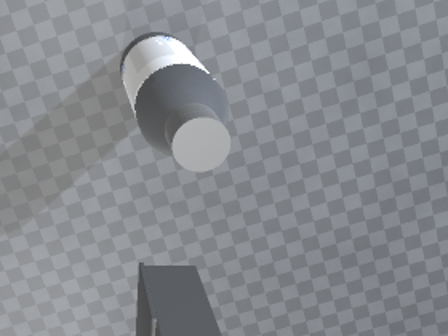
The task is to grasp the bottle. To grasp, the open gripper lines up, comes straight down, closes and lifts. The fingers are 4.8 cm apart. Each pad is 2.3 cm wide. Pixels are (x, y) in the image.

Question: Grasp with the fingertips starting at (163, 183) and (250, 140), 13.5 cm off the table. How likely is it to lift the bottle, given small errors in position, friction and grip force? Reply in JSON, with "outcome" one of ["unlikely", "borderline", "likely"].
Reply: {"outcome": "borderline"}
